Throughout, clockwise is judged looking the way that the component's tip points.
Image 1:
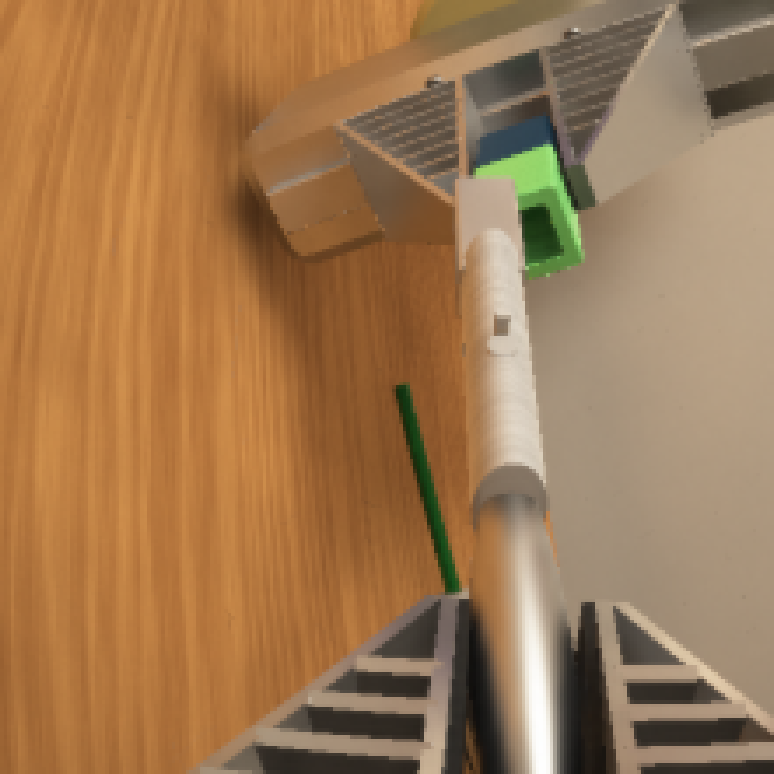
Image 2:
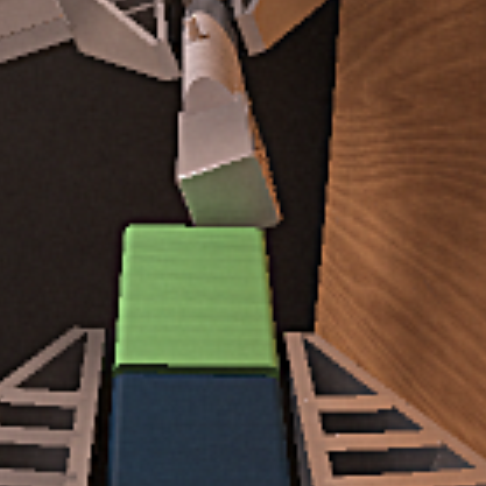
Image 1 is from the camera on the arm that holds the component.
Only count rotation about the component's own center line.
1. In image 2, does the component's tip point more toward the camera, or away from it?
Toward
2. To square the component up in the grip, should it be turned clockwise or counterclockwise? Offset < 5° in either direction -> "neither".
neither
